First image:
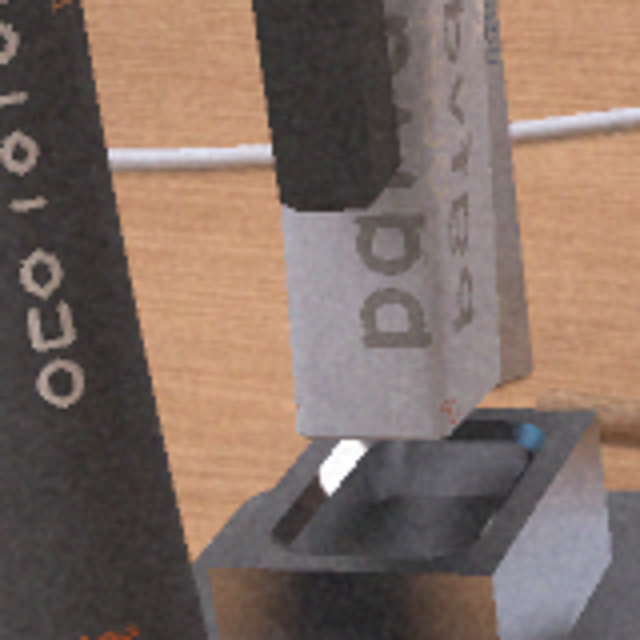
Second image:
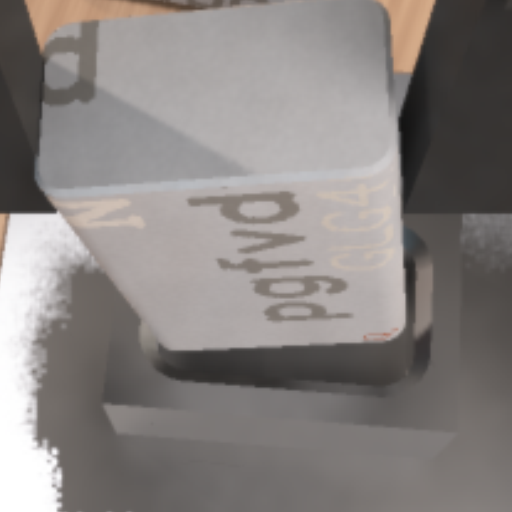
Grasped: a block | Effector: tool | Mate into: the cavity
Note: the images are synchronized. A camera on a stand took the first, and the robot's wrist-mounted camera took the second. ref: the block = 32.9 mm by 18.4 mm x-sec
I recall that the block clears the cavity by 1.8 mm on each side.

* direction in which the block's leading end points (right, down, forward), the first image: [0.03, 0.94, 0.34]
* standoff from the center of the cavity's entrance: 9.1 mm
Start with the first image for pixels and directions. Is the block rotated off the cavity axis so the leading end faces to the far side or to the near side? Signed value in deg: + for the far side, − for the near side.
-8.9
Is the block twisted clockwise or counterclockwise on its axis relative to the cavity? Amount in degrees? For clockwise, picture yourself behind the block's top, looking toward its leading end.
counterclockwise, 4.7°
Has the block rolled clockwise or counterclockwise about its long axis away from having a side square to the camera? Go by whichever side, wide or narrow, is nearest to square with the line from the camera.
clockwise
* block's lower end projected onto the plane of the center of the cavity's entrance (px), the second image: (275, 302)
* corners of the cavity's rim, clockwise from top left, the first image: (371, 424), (539, 427), (456, 551), (274, 546)
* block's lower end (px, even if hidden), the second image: (278, 280)
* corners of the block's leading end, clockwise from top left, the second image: (163, 228), (395, 213), (402, 337), (160, 348)
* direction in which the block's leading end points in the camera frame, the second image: [0.16, 0.33, 0.93]
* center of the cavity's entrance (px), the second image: (287, 299)
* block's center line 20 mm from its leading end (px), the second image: (257, 221)
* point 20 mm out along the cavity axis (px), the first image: (392, 327)
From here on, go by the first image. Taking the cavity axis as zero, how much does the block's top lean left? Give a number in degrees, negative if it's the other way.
-3.5
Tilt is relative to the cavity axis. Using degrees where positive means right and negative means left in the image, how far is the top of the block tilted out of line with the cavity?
3.5°
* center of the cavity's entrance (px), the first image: (411, 485)
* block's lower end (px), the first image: (402, 409)
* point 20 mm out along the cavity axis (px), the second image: (295, 248)
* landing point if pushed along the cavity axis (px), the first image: (410, 479)
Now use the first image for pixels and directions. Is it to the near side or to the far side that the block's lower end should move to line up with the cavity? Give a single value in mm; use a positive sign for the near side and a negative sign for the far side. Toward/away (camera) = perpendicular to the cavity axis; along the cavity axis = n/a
1.7
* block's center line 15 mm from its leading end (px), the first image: (395, 283)
